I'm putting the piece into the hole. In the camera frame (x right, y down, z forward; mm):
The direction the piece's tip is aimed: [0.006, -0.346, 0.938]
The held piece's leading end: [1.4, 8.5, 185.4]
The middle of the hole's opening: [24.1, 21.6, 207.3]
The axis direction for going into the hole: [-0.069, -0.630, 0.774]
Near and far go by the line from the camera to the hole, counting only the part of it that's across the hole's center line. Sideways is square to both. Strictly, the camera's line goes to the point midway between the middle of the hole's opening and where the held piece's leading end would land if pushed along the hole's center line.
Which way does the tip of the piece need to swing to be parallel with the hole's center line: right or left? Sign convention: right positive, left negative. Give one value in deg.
-1
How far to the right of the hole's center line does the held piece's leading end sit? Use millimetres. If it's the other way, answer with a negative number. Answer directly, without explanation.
-19.0
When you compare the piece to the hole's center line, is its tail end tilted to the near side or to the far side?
Near side
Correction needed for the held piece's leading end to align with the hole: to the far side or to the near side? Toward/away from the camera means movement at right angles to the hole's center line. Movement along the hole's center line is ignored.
Far side
